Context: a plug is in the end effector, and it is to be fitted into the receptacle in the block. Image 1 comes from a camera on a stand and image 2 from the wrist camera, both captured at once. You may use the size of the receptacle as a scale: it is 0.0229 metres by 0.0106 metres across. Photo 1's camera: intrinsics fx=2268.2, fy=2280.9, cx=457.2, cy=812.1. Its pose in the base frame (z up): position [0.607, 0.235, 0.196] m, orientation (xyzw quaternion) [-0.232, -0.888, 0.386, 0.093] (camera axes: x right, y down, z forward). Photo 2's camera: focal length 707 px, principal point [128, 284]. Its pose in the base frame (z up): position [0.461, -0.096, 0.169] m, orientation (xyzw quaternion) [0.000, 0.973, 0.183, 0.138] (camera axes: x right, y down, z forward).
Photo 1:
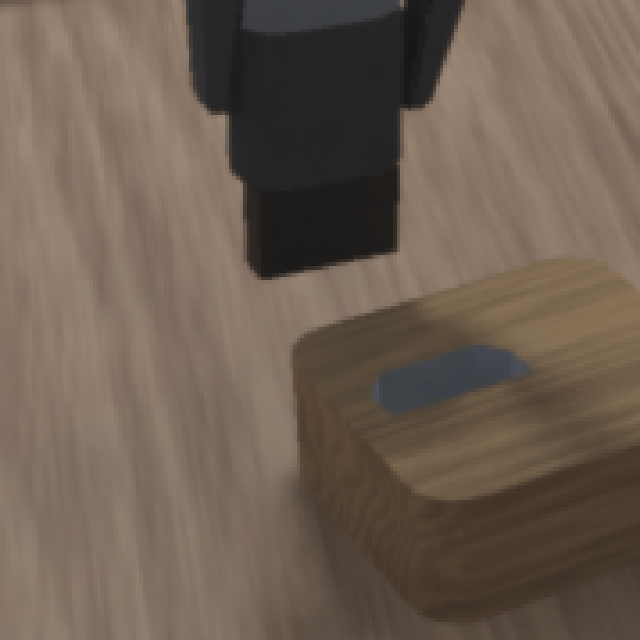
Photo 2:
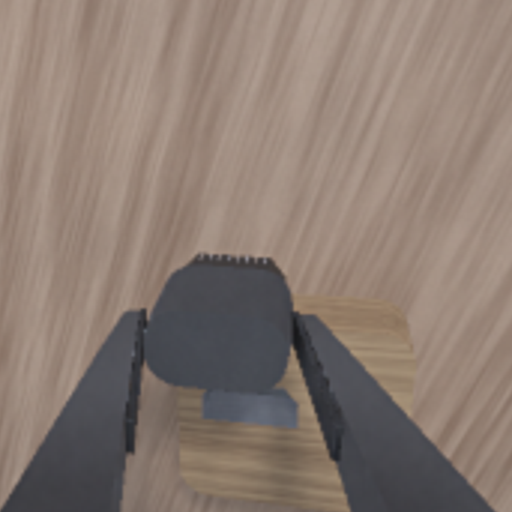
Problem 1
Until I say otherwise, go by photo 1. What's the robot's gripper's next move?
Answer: Tilt the plug's tail end 2° left, pivoting on its tip. Twist it 2° counterclockwise, as seen from its tail end. Move the plug 1.8 cm right and 2.9 cm towards the camera. Then slide it straight in.
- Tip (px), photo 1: [317, 252]
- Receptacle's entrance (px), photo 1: [446, 376]
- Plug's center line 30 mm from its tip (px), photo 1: [314, 57]
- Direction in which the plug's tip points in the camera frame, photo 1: [-0.03, 0.75, 0.66]
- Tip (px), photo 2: [233, 276]
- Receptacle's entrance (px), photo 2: [249, 404]
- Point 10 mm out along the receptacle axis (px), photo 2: [243, 426]
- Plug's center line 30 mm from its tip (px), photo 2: [218, 334]
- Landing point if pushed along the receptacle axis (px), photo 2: [235, 270]
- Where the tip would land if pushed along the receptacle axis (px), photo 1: [318, 276]
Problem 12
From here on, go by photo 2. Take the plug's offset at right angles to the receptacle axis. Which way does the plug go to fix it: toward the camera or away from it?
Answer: Away from the camera, 32 mm.
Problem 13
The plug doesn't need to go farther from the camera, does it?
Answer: Yes, it does.
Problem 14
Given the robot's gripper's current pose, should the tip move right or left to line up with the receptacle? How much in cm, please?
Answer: Right, 1.1 cm
